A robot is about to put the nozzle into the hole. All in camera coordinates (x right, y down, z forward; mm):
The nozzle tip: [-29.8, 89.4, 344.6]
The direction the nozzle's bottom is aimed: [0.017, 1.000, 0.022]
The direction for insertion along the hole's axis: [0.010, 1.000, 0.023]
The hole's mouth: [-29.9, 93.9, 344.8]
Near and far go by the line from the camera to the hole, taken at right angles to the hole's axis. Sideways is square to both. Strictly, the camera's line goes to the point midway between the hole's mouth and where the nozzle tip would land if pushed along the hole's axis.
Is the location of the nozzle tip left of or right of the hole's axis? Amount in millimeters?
0 mm
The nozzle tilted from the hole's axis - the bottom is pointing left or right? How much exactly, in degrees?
0°
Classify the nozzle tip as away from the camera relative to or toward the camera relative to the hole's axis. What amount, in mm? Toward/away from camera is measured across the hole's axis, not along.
0 mm
